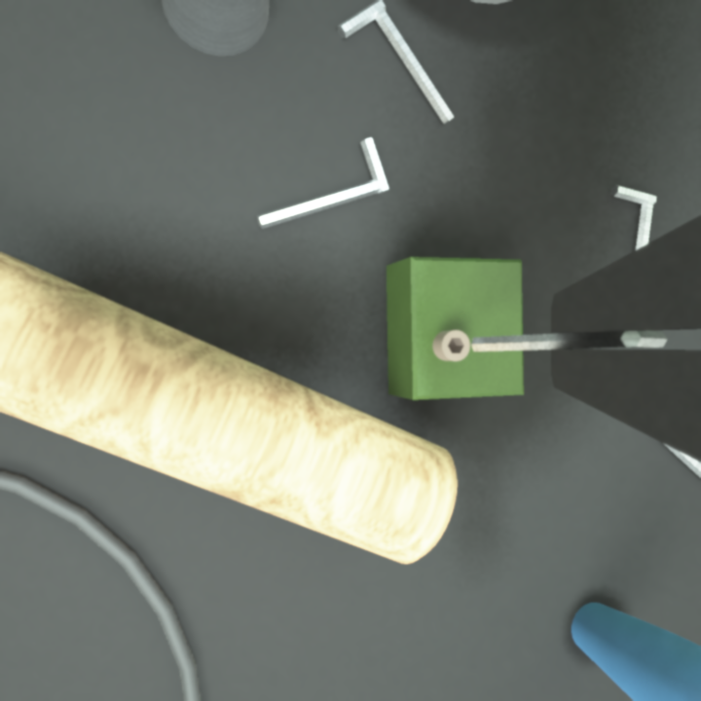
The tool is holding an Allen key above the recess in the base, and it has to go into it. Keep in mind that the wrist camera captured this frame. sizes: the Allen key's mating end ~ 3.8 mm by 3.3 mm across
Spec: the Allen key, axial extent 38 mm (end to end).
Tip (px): (475, 344)
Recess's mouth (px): (456, 345)
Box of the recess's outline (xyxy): [448, 337, 463, 353]
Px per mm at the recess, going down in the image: 4.0
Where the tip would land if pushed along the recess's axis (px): (457, 344)
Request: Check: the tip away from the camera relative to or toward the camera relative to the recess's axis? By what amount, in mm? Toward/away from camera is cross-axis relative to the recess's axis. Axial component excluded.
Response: Away, 0.4 mm
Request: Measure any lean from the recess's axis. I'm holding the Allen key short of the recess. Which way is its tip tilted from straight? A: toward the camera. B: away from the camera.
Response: A
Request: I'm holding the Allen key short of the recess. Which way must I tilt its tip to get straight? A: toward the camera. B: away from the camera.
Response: B
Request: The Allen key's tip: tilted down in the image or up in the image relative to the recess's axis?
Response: Down
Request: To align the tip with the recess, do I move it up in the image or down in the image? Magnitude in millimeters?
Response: Down, 0.3 mm
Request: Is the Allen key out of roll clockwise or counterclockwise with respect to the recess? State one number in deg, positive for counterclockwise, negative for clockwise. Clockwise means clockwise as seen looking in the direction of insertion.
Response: -1
